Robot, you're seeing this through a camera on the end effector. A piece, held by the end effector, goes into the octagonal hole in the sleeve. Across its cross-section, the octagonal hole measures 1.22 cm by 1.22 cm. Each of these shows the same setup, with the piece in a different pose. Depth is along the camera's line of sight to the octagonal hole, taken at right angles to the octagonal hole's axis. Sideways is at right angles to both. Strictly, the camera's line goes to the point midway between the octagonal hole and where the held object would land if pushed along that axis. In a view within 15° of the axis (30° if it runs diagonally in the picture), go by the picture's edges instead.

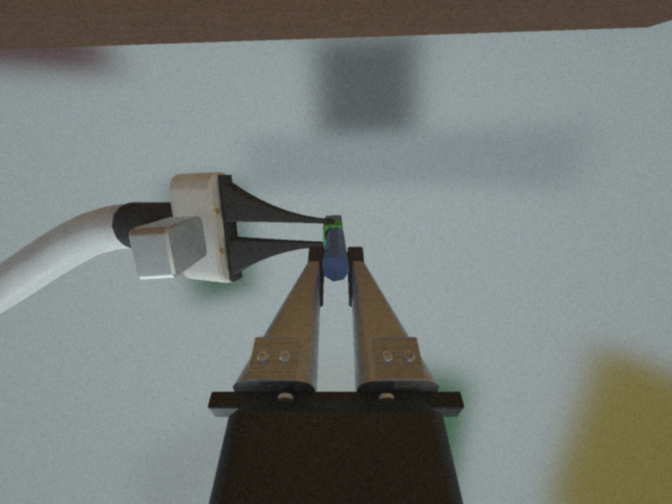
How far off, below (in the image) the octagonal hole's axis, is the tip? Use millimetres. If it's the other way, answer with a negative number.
-1.2

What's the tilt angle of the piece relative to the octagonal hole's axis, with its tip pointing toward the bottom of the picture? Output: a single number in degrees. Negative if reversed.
0.0
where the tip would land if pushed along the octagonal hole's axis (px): [335, 234]
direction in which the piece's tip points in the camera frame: [0.00, -0.24, 0.97]

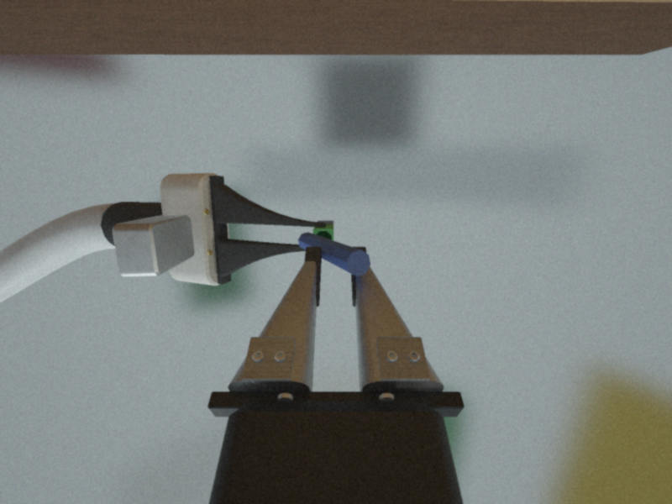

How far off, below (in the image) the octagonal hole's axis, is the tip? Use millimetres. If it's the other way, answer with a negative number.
0.4

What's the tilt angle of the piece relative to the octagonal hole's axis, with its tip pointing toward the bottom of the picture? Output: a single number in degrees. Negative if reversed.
1.6
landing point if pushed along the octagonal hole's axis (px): [307, 239]
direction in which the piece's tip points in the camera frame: [-0.38, -0.16, 0.91]

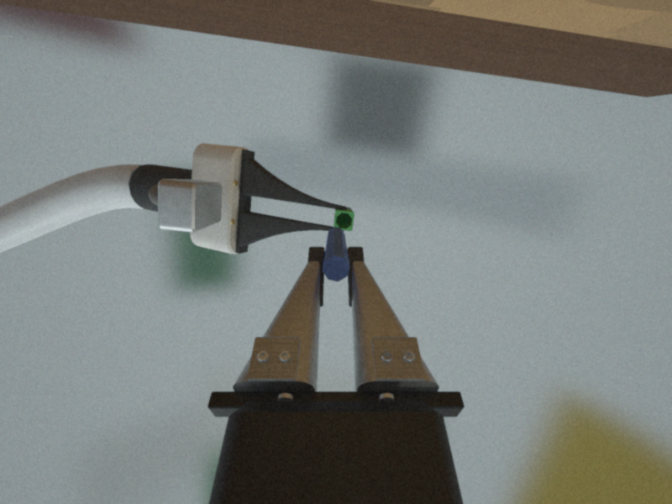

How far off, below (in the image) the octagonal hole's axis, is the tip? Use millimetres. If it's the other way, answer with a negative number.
8.1

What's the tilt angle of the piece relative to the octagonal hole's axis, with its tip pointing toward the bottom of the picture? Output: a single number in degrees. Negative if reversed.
-2.1
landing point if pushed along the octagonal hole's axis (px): [335, 231]
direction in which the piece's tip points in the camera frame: [0.00, -0.24, 0.97]

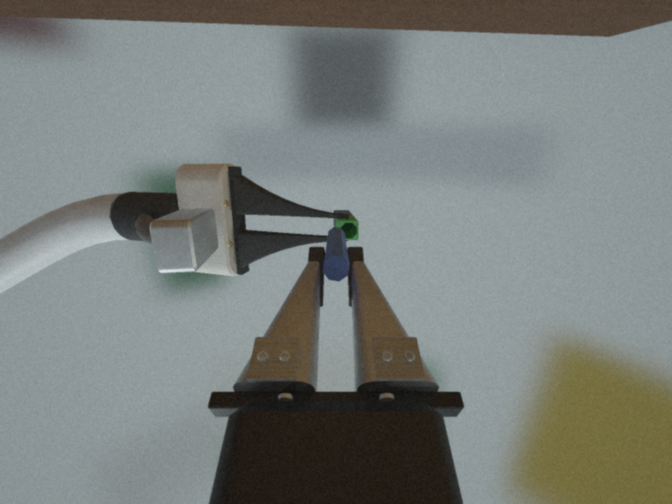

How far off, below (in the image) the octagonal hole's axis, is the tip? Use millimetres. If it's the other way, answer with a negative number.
1.4

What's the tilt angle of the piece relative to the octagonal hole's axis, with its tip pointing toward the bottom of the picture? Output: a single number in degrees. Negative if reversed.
1.4
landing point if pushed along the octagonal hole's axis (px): [335, 232]
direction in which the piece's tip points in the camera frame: [0.00, -0.24, 0.97]

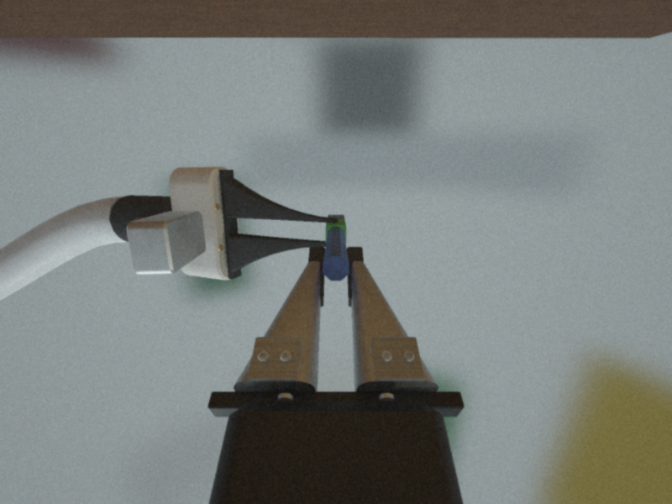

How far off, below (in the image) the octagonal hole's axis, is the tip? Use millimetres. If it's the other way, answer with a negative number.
0.0

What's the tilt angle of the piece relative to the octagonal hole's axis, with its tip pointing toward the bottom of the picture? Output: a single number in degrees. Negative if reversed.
0.0
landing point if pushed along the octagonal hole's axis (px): [336, 235]
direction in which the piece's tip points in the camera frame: [0.00, -0.24, 0.97]

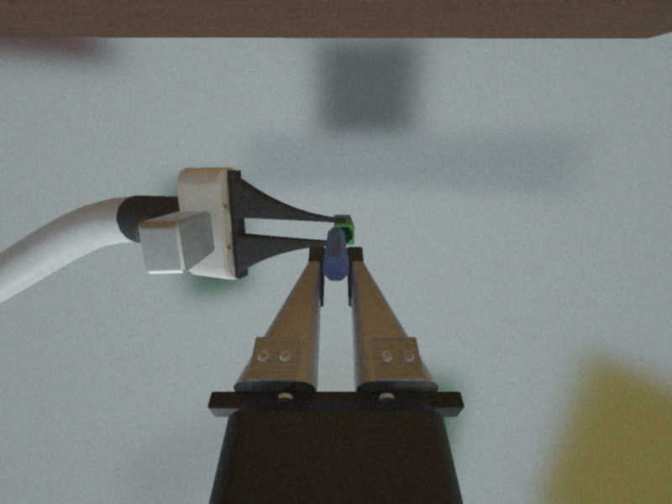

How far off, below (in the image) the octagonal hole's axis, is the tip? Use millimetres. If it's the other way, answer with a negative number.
-0.2

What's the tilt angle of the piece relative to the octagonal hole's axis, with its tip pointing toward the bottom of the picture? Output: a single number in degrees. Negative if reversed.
0.0
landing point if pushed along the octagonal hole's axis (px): [335, 234]
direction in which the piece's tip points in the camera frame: [0.00, -0.24, 0.97]

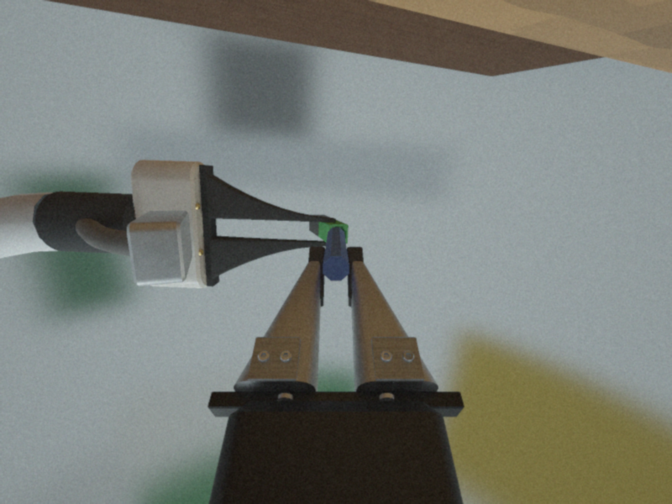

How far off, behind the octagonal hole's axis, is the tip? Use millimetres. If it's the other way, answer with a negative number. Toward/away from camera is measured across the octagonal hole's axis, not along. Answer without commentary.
-2.7

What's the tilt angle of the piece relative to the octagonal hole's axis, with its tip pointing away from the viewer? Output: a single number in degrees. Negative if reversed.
15.7
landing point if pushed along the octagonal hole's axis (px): [334, 234]
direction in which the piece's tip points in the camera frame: [0.00, -0.24, 0.97]
